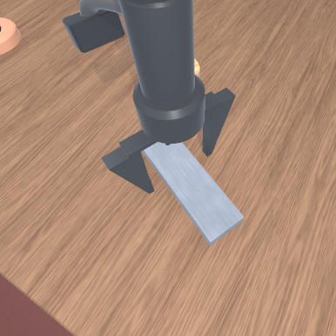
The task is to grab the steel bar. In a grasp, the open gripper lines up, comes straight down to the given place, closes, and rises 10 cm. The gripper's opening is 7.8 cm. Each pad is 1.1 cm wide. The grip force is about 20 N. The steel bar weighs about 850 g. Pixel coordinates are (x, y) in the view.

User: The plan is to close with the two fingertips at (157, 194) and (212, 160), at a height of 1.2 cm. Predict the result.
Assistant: It's held firmly, and lifts cleanly.
